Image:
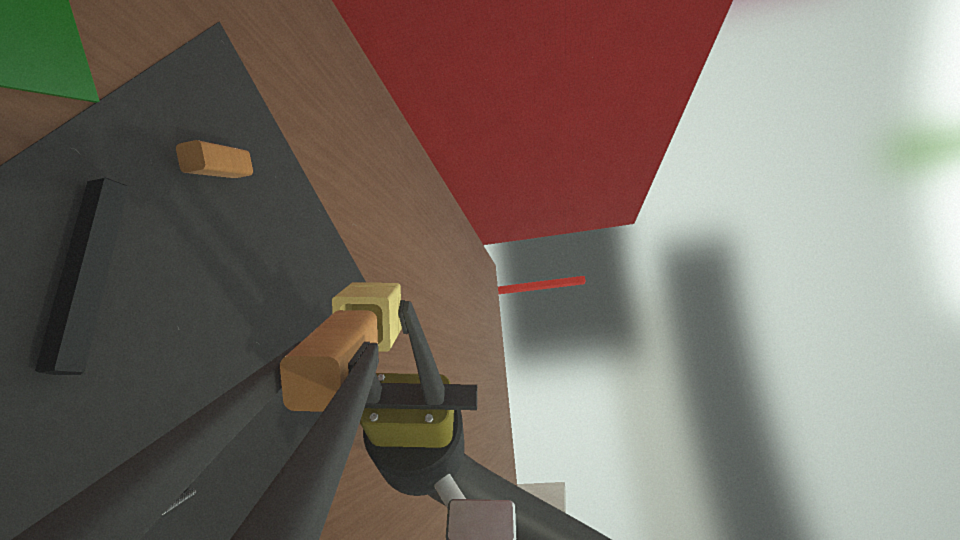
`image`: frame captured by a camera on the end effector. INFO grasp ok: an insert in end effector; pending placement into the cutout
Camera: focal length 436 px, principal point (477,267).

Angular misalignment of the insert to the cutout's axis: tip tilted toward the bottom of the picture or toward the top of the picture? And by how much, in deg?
0°
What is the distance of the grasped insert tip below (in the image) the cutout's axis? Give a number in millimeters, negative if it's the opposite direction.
-0.8
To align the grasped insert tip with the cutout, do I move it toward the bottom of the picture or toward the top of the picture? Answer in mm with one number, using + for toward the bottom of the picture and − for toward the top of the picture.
0.8
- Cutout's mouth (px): (361,324)
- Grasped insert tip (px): (355,331)
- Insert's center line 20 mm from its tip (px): (337,352)
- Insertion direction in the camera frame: [0.02, -0.21, 0.98]
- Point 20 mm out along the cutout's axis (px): (346,342)
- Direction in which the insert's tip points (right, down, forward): [0.02, -0.21, 0.98]
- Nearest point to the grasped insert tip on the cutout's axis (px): (353,333)
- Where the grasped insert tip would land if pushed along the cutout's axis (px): (362,322)
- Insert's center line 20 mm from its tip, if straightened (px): (337,352)
